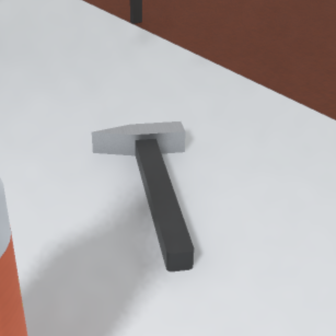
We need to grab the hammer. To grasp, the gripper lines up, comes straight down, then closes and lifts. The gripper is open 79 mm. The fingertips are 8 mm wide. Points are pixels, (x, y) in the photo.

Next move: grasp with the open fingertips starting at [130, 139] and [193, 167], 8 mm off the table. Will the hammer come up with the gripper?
No.
